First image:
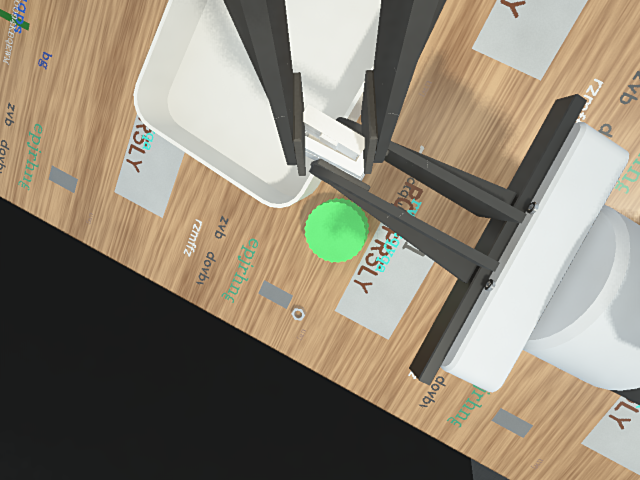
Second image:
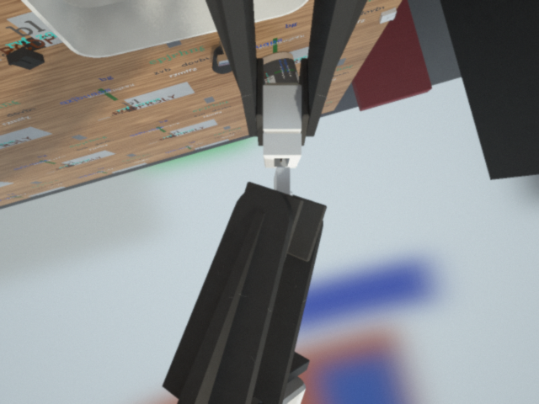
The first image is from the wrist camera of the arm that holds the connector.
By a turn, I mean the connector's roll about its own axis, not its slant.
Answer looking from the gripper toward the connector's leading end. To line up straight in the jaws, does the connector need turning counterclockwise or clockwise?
counterclockwise
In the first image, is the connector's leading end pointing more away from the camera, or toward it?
away
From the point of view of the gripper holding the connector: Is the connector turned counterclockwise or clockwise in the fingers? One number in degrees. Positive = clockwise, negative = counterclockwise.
31.9
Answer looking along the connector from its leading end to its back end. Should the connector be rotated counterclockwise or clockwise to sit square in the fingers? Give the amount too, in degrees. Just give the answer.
clockwise, 31.9°
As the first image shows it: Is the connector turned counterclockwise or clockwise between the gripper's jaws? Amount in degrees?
clockwise, 31.9°
